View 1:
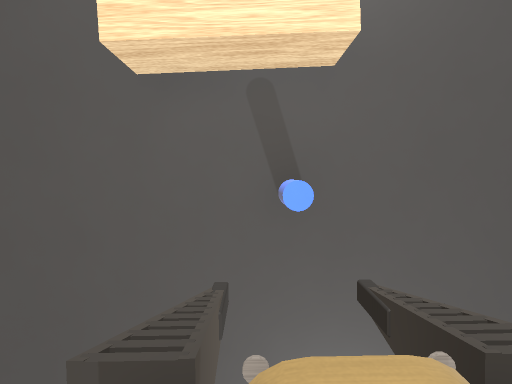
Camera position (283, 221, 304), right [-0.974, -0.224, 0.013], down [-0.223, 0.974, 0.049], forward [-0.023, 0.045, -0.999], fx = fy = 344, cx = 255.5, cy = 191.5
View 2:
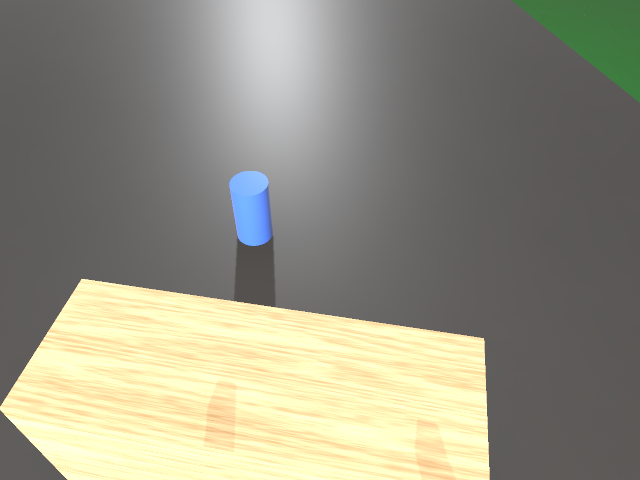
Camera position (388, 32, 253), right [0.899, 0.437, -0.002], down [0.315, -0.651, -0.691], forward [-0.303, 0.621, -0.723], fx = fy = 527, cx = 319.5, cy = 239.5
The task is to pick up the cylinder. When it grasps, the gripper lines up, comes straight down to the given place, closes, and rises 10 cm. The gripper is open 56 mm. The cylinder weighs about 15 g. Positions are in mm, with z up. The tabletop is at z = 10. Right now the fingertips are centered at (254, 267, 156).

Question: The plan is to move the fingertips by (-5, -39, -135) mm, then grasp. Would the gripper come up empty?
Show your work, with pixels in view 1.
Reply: Open fingertips: (256, 192) and (324, 191)
Their height above the table: 11 mm
Way in: clear.
The fingers overlap it by 30 mm from their tips.
Width at the pads: 22 mm
Once gripped, the pads press on it head-on.
Weight: about 15 g
Center of mass: (294, 194), 2 mm horizontally from the middle of where it's gripped
The pads can hold that.
Answer: No.

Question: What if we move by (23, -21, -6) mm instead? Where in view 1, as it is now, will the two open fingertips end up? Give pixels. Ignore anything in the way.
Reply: (189, 231) and (313, 229)

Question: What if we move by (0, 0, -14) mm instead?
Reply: (231, 283) and (348, 281)

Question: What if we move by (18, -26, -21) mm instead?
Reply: (208, 219) and (321, 218)
